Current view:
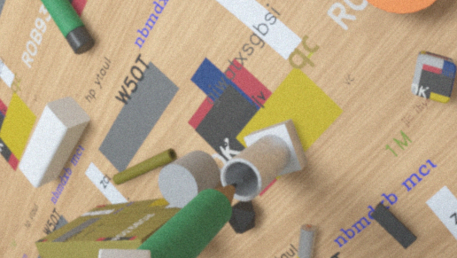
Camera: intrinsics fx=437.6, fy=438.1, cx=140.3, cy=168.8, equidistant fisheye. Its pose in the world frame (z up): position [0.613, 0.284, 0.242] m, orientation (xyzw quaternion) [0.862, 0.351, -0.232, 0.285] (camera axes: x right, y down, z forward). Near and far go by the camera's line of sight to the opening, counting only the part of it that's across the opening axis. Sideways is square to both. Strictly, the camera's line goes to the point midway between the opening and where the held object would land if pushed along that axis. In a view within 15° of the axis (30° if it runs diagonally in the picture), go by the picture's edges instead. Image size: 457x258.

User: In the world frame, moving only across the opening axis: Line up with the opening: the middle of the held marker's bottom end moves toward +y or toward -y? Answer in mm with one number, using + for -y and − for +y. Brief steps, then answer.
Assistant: Move toward the bottom of the picture ≈ 0.0 mm, along [1.00, -0.05, 0.00]
Move away from the viewer ≈ 0.0 mm, along [-0.05, -1.00, 0.00]
y: 0.0 × -0.05 + 0.0 × -1.0 = 0.0 mm
So: 0.0
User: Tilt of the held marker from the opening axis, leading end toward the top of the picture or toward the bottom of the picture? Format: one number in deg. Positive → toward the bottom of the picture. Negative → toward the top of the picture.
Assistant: -3
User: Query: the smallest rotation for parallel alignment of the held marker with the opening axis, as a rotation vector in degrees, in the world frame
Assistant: [2, -4, 0]
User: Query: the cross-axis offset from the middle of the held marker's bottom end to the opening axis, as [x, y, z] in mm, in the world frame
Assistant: [0.0, 0.0, 0.0]
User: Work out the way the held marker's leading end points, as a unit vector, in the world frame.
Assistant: [-0.06, -0.04, -1.00]
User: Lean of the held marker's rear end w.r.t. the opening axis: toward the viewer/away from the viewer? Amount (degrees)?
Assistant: Toward, 3°
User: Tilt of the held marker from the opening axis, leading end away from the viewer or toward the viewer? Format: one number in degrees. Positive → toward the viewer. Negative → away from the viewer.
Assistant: -3
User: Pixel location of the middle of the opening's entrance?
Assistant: (240, 180)
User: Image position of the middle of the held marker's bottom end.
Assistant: (235, 184)
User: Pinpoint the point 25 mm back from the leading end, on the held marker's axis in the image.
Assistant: (214, 206)
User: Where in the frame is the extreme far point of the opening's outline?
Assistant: (229, 189)
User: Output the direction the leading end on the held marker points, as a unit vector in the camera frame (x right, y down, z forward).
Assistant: [0.54, -0.35, 0.77]
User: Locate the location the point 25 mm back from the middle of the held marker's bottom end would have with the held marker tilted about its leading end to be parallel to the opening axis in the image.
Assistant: (210, 204)
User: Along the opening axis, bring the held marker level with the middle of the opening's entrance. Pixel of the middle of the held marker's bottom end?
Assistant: (240, 180)
